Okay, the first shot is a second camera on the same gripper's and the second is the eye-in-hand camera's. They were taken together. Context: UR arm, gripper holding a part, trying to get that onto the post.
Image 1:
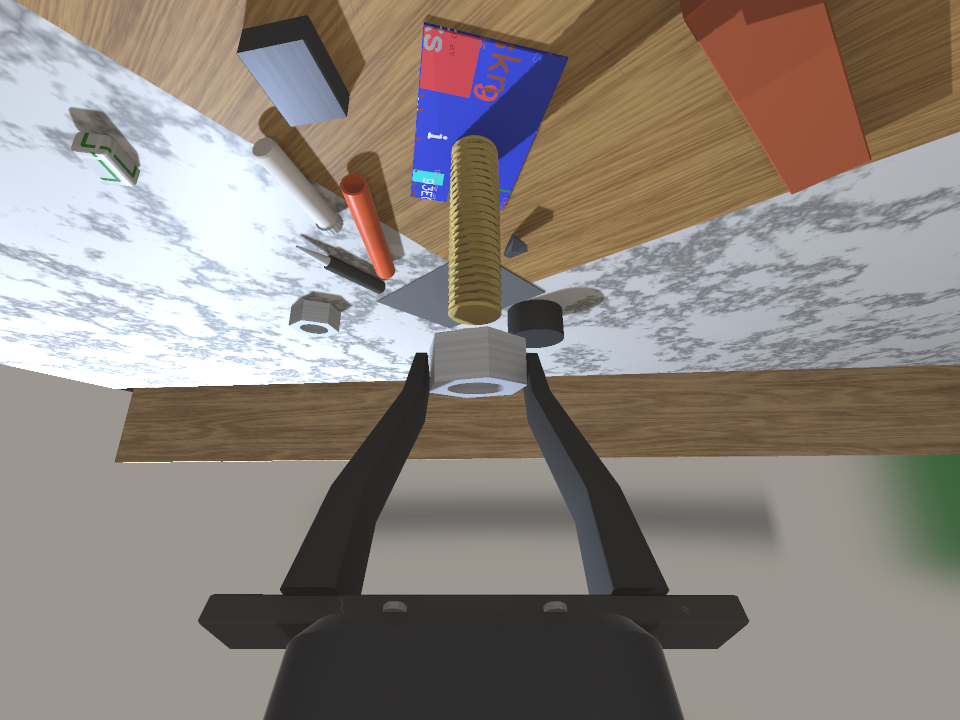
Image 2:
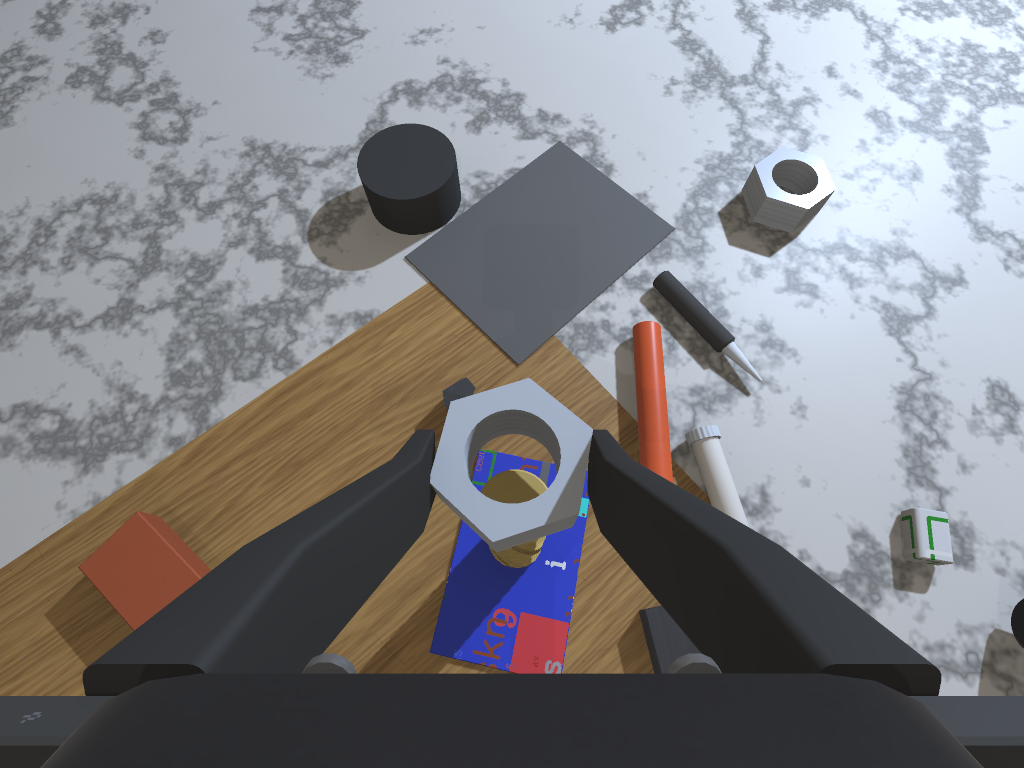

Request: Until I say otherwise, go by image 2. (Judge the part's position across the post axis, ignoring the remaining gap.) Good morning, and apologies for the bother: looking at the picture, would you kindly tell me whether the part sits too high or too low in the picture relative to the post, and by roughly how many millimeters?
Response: Too high, by 7 mm
